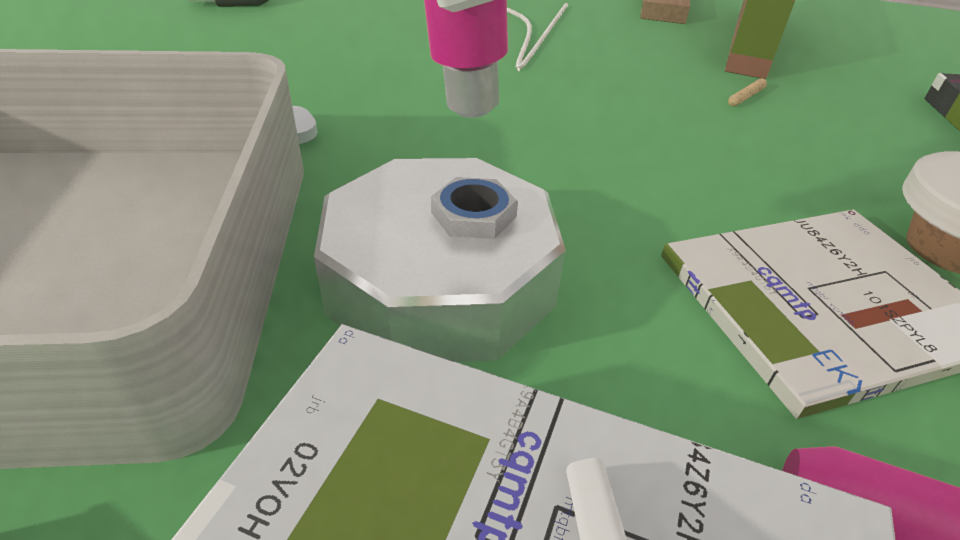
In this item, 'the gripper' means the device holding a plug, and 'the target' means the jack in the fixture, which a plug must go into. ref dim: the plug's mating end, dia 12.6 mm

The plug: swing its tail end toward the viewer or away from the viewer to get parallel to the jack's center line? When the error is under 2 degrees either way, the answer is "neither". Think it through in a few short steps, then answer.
If it were straight, the plug would be seen about 64° from end-on
It's seen about 63° from end-on
Its tail end leans 64 - 63 = 1° toward the viewer, so its lower end points away from the viewer
=> neither
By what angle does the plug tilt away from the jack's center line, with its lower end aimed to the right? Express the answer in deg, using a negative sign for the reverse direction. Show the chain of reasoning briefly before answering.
Lower end at (473, 108)
20 mm back along its center line: (467, 24)
If it were straight, that would be at (476, 23)
The difference has a component of 9.5 px to the left
At about 4.58 px/mm, that's 9.5 / 4.58 = 2.1 mm
Its tail end leans asin(2.1 / 20) = 6° that way, so its lower end points to the right
=> 6
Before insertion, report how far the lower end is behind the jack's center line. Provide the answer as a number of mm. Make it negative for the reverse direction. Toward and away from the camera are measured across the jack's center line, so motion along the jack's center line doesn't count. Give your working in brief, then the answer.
Lower end at (473, 108), jack at (474, 197)
Gap along the axis ≈ 26.6 mm
Pushed straight in, it lands at (470, 200)
Its miss has a component of 2.6 px toward the viewer
Scale that way ≈ 2.1 px/mm
Offset = 2.6 / 2.1 = 1.2 mm
=> -1.2
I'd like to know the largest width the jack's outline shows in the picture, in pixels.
48 px
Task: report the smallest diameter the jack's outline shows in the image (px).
27 px
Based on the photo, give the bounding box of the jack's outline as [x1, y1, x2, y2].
[450, 184, 498, 212]
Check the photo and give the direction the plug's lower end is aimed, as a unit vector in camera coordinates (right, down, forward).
[0.06, 0.73, 0.68]
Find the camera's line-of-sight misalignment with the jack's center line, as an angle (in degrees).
56 degrees
